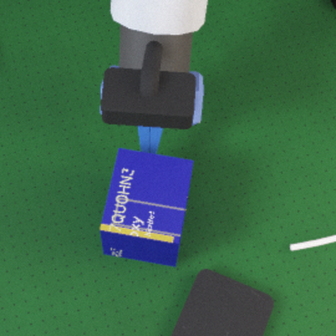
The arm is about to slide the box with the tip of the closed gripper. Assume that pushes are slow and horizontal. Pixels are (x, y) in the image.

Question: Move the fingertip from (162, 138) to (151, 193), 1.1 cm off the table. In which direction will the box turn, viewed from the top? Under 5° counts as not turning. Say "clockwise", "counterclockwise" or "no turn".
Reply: no turn
